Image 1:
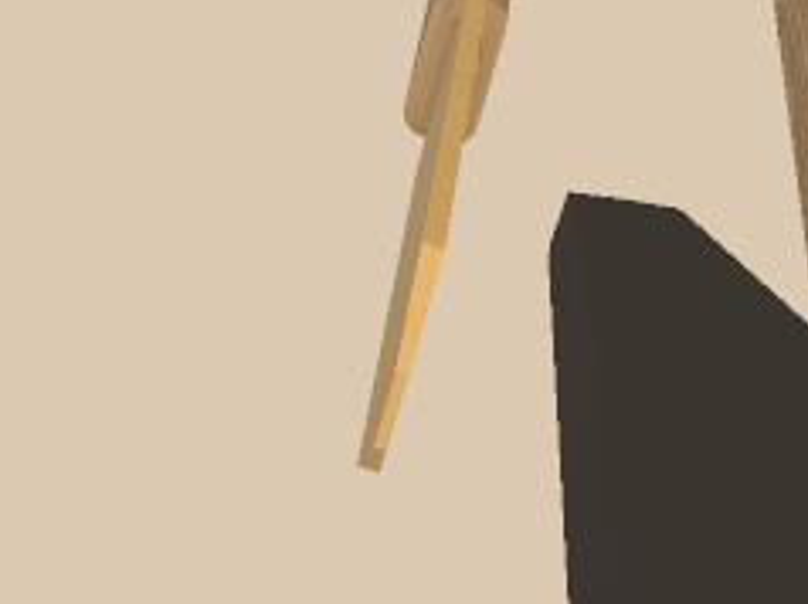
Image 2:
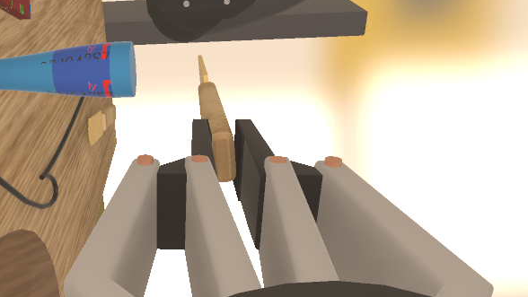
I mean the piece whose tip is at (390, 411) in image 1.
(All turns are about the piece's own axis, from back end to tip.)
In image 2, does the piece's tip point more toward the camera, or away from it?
away
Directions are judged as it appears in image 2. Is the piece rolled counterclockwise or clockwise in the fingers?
counterclockwise
